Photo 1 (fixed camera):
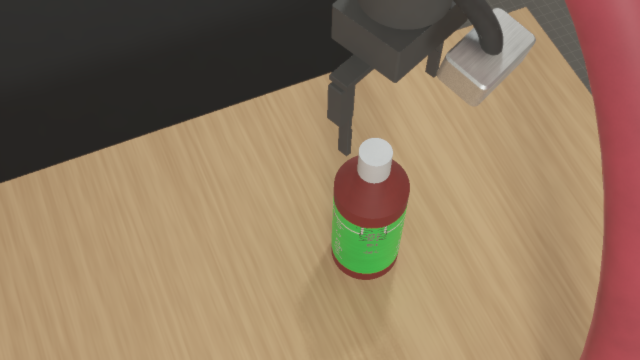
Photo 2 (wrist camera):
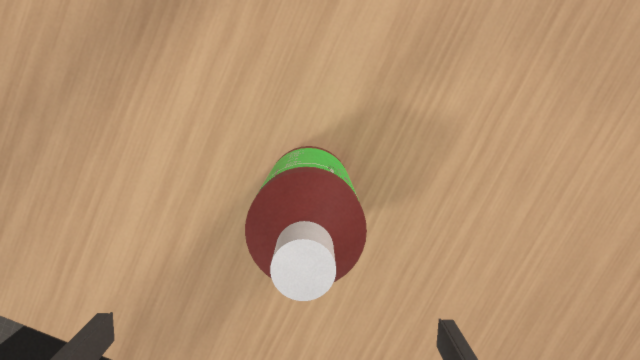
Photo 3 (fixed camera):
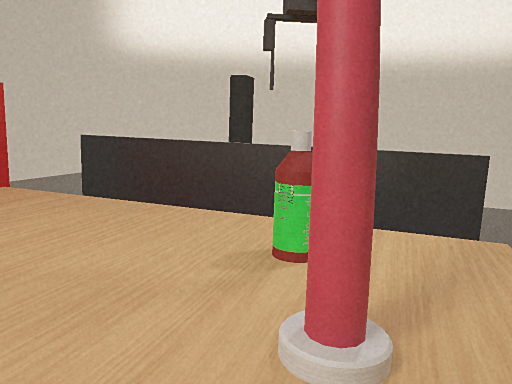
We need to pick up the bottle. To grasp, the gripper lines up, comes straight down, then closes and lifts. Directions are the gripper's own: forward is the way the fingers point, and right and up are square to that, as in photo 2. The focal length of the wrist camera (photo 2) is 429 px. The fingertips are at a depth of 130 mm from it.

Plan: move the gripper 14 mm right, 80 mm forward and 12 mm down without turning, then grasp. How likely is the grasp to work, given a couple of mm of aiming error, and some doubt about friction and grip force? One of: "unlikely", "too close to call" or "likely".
too close to call
